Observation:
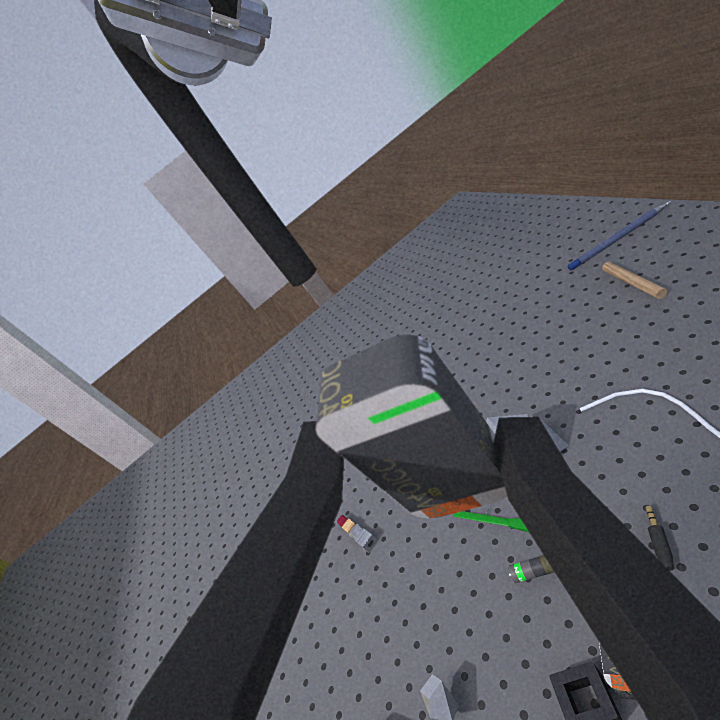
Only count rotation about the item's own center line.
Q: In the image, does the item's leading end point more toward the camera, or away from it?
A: away

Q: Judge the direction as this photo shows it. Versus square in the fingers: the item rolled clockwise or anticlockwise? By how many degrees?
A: 30° anticlockwise
